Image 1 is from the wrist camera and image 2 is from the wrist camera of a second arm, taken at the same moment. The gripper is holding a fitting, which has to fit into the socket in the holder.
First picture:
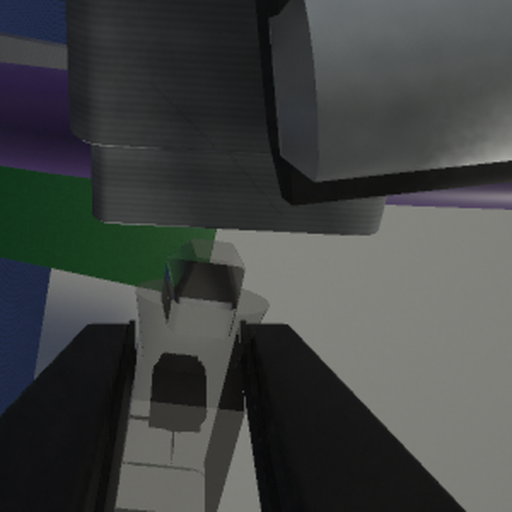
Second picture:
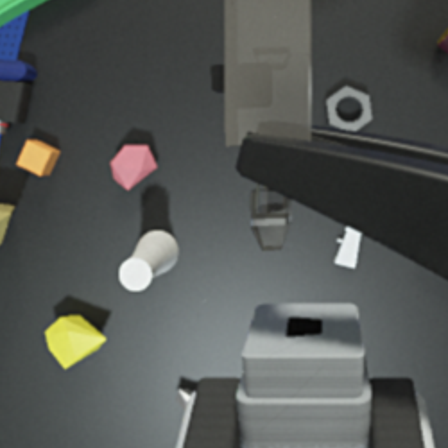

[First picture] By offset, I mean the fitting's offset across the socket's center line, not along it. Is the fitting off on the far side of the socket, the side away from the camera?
Yes
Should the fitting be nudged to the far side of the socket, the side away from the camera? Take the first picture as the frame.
No
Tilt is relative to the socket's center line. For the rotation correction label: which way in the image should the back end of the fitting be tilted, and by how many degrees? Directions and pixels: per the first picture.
Right, 5°
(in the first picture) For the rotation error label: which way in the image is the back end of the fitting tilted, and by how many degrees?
Left, 5°
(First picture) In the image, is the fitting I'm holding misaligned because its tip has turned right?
Yes
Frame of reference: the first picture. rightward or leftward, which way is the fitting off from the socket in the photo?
leftward
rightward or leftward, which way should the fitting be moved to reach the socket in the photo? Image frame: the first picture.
rightward
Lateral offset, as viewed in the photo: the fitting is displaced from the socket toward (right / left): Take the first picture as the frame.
Left
